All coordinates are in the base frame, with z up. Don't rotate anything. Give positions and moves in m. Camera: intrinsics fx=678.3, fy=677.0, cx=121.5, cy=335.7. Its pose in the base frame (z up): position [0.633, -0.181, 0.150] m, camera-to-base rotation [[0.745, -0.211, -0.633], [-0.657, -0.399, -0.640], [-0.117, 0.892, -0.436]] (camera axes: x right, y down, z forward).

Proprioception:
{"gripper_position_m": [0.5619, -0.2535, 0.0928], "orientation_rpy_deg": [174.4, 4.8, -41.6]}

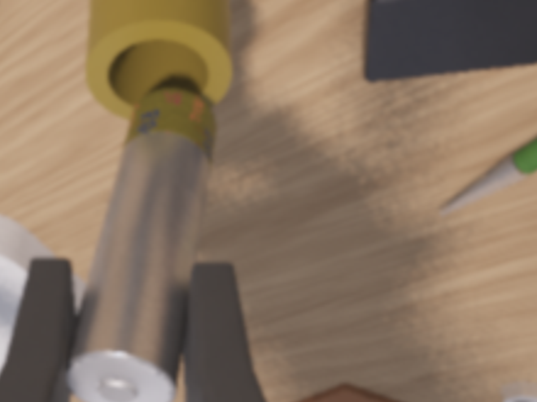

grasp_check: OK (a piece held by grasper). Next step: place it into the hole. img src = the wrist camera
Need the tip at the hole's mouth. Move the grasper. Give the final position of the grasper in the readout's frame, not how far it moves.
[0.5654, -0.2434, 0.0900]
